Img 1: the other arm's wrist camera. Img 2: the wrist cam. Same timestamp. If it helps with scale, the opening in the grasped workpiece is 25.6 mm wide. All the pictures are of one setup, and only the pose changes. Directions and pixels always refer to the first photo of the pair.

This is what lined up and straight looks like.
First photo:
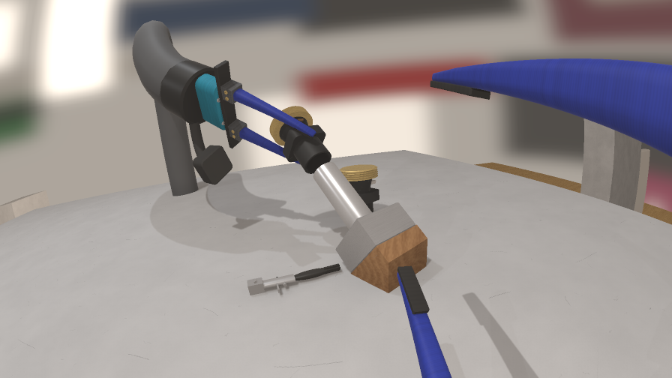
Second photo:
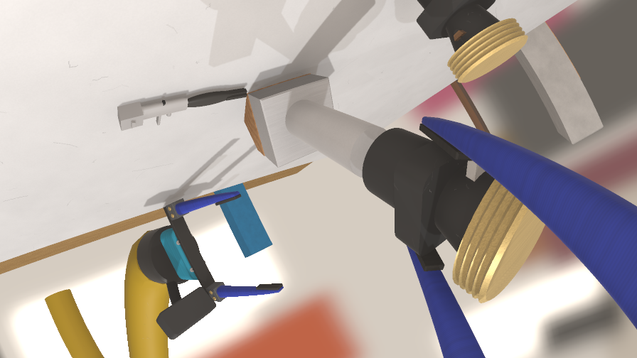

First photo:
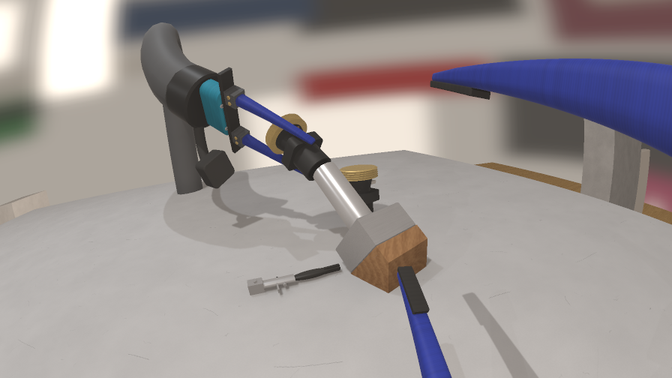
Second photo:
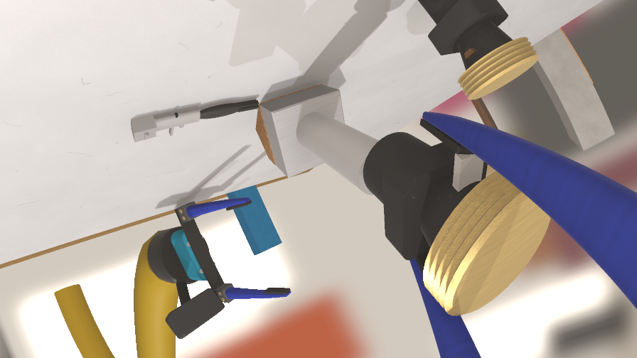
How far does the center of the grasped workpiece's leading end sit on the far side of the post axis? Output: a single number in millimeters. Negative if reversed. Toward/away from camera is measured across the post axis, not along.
5
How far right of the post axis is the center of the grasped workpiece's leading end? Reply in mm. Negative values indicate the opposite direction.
-3
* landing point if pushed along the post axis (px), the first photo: (323, 175)

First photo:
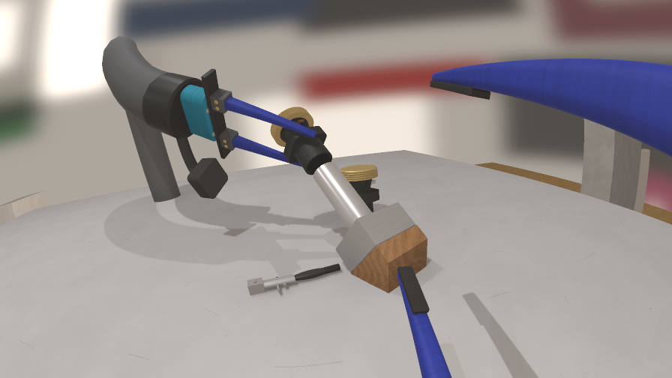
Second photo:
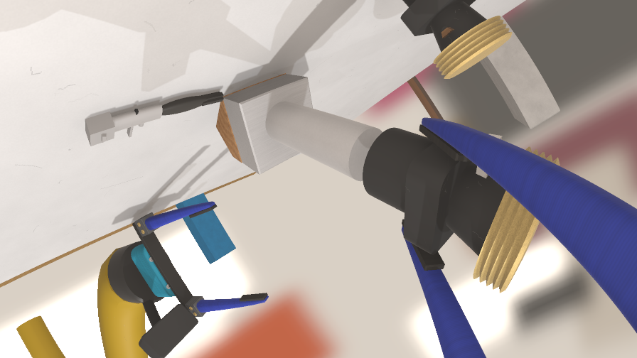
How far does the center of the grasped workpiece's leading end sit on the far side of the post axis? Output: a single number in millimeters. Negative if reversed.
0
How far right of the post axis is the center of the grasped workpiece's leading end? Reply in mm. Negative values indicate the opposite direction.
0
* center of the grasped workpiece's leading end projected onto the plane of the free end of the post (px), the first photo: (324, 171)

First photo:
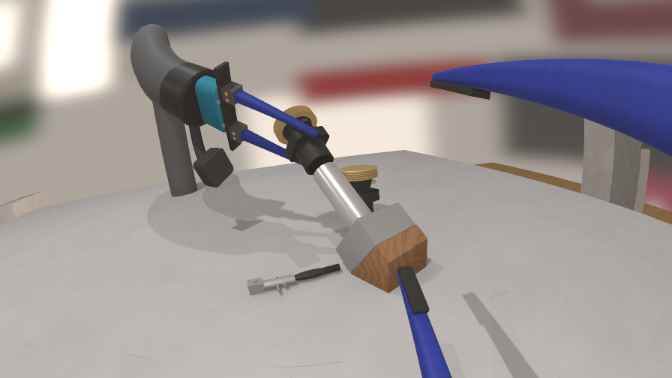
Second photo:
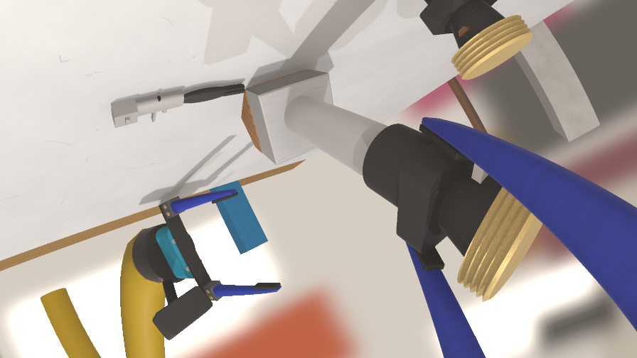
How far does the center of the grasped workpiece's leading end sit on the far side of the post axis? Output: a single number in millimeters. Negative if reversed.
0
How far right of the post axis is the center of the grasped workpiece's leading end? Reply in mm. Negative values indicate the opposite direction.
0
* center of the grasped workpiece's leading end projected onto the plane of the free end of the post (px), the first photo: (324, 171)
